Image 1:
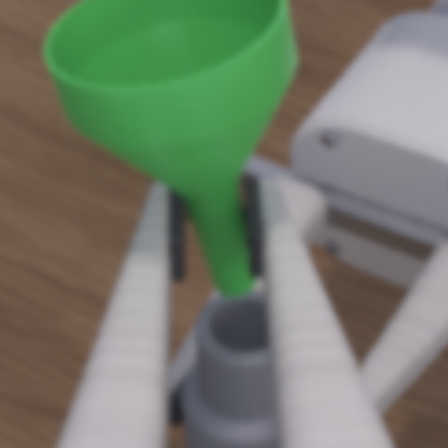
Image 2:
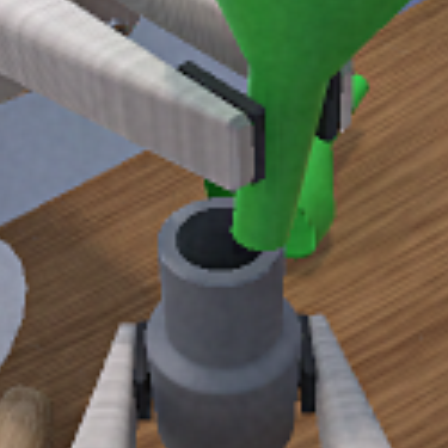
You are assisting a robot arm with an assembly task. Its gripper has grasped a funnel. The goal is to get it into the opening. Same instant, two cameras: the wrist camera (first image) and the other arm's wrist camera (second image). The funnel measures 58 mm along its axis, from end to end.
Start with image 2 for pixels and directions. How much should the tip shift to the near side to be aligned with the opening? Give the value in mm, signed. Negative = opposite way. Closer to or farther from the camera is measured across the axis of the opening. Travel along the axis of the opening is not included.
-4.3
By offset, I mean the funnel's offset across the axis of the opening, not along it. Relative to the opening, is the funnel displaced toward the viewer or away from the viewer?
Toward the viewer
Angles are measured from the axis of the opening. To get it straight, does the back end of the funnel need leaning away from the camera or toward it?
Toward the camera
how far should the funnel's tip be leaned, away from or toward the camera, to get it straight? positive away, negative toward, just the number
+6°
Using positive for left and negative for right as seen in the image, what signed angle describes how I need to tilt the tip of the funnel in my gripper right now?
-8°
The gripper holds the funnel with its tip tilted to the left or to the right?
The tip is tilted to the left.
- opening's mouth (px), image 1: [246, 325]
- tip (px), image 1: [235, 281]
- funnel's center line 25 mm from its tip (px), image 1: [208, 184]
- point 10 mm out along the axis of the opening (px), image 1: [246, 289]
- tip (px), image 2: [260, 233]
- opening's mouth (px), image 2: [221, 237]
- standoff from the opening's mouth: 5.0 mm
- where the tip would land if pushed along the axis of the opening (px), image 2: [260, 258]
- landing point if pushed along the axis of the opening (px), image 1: [236, 299]
